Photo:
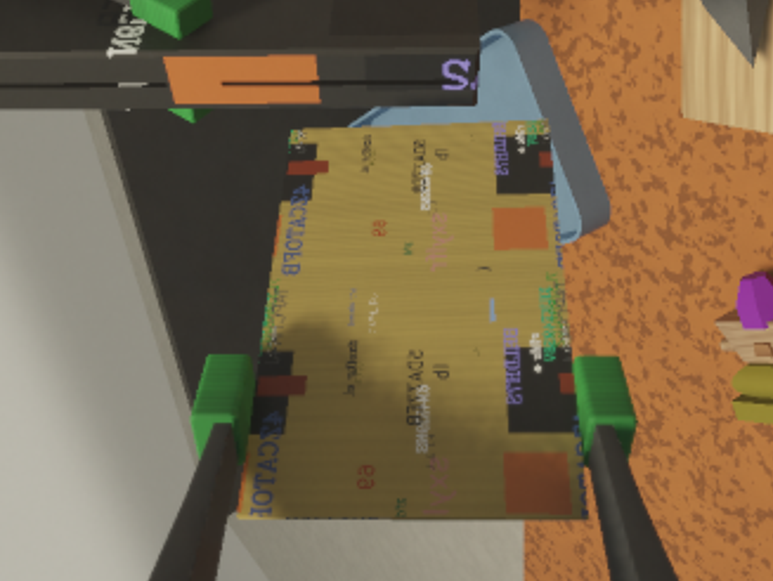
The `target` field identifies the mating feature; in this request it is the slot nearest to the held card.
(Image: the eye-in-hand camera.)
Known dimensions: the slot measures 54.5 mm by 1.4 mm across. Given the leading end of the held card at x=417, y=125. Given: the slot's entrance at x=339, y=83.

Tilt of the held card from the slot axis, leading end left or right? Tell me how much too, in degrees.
Right, 1 degree
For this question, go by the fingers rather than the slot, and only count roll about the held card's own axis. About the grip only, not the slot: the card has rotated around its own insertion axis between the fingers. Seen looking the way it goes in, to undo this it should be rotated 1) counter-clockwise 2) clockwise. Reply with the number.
2
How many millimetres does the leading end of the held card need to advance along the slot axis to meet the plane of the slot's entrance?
20 mm
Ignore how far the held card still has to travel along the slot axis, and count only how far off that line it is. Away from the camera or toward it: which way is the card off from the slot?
toward
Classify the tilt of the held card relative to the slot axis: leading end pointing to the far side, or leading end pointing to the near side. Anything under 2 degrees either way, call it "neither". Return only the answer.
Near side
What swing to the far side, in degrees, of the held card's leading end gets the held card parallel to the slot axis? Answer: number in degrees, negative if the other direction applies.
5
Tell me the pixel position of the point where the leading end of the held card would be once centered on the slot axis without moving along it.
x=334, y=138
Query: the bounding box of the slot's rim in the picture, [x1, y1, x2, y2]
[224, 79, 454, 86]
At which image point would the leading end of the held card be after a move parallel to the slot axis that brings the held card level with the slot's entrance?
x=417, y=69
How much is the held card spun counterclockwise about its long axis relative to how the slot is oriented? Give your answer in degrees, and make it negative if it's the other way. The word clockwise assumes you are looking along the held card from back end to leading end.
4
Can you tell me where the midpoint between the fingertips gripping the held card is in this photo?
x=411, y=378
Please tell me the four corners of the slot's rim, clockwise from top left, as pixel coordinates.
x=224, y=81, x=454, y=79, x=454, y=84, x=225, y=86
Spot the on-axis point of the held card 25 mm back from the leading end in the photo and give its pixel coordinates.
x=416, y=216
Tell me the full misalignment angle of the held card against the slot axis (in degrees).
5 degrees
